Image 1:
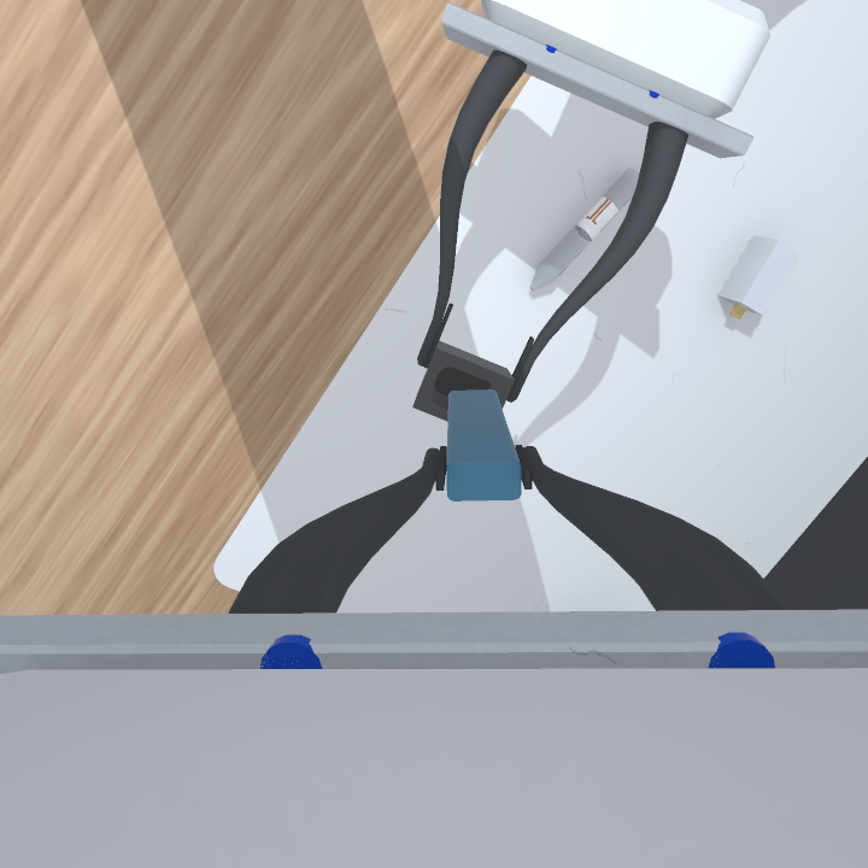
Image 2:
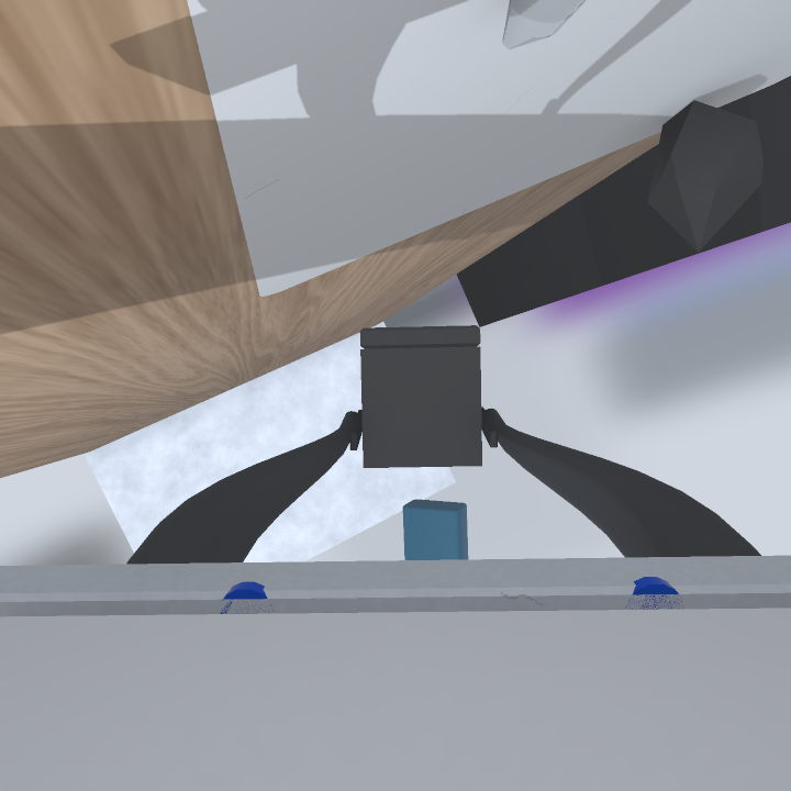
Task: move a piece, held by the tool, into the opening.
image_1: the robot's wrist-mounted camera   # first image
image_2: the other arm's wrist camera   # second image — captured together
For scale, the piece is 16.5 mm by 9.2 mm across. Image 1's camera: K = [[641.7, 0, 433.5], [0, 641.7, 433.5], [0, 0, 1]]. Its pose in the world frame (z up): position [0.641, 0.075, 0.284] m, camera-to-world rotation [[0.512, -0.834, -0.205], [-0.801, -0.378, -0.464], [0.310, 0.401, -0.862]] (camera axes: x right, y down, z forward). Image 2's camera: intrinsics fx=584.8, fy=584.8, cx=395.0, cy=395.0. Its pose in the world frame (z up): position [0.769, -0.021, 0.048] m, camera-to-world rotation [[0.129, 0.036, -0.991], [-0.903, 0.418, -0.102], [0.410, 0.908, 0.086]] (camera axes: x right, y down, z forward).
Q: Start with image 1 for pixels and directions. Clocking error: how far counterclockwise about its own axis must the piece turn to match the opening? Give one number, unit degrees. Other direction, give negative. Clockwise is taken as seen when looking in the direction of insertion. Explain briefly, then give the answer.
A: Across its tip, its midline runs from (448, 403) to (496, 402)
Matched to the opening, that would run from (450, 394) to (494, 412)
So it's rolled about 24° counterclockwise
=> -24
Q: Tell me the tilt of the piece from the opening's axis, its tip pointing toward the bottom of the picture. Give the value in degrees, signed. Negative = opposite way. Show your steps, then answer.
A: Tip at (472, 403)
50 mm back along its center line: (478, 442)
If it were straight, that would be at (478, 435)
The difference has a component of 6.9 px toward the bottom of the picture
At about 3.64 px/mm, that's 6.9 / 3.64 = 1.9 mm
Its back end leans asin(1.9 / 50) = 2° that way, so its tip points toward the top of the picture
=> -2
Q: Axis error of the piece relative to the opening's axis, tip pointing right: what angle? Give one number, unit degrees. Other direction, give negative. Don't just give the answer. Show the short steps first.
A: Tip at (472, 403)
50 mm back along its center line: (478, 442)
If it were straight, that would be at (478, 435)
The difference has a component of 0.5 px right
At about 3.74 px/mm, that's 0.5 / 3.74 = 0.1 mm
Its back end leans asin(0.1 / 50) = 0° that way
=> 0
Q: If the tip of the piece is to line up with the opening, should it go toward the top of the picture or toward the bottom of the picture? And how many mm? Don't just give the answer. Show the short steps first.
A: Tip at (472, 403), opening at (463, 393)
Gap along the axis ≈ 12.4 mm
Pushed straight in, it lands at (471, 397)
Its miss has a component of 3.3 px toward the bottom of the picture
Scale that way ≈ 2.73 px/mm
Offset = 3.3 / 2.73 = 1.2 mm
=> 1.2 mm up
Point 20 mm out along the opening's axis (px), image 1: (464, 403)
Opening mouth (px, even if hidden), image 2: (421, 460)
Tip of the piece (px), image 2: (434, 504)
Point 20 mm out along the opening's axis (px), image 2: (423, 532)
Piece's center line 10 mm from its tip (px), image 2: (435, 540)
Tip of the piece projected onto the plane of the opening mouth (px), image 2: (433, 460)
